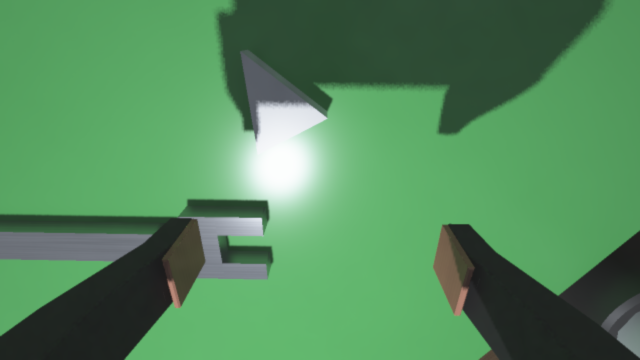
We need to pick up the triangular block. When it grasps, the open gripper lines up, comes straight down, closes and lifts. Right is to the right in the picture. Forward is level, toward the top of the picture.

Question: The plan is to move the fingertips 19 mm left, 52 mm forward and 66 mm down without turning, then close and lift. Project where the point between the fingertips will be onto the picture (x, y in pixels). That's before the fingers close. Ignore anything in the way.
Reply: (284, 77)

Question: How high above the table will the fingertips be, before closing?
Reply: 5 mm

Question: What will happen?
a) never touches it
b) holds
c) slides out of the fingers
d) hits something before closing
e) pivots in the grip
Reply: b
